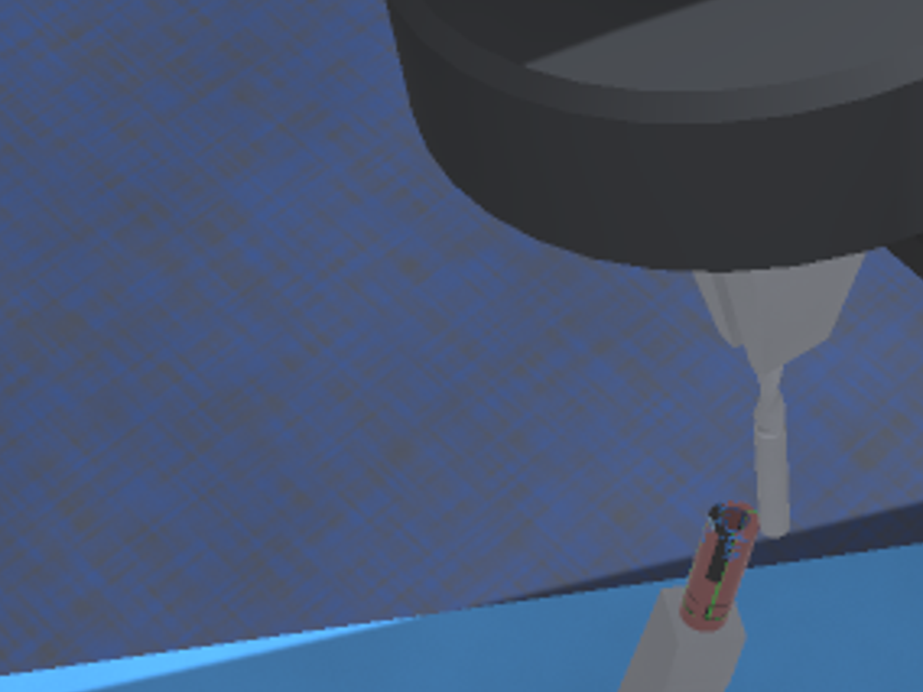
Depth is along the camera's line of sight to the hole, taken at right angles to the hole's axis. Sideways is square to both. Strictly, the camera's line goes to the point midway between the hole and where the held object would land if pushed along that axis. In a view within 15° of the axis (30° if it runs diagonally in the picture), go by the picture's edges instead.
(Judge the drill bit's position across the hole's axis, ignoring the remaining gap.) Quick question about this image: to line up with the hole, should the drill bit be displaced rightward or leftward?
It should be displaced leftward.

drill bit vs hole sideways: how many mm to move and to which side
6.5 mm, left

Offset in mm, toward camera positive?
3.1 mm

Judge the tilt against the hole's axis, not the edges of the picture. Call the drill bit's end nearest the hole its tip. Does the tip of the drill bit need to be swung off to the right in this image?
No.

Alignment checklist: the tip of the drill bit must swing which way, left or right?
left
